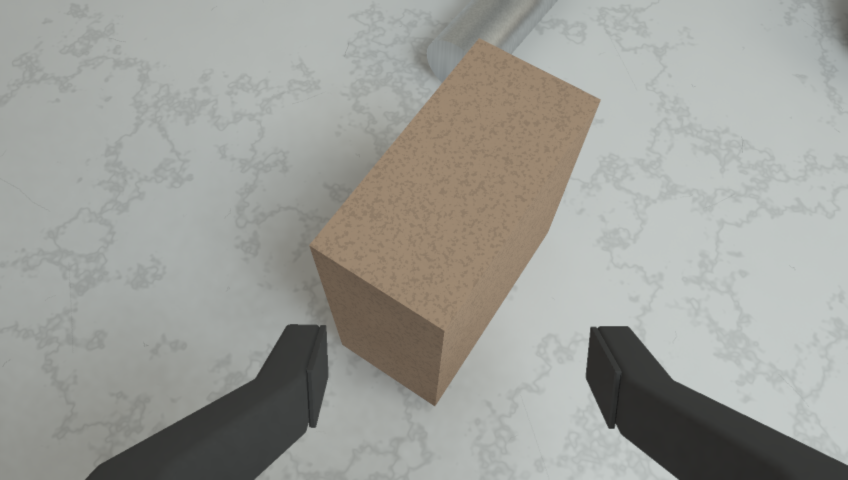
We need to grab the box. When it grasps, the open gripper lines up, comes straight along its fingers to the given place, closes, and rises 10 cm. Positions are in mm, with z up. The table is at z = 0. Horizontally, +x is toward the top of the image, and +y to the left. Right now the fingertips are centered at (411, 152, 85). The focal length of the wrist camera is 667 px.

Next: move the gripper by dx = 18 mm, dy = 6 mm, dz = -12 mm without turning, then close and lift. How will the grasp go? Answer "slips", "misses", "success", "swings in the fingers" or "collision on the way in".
slips
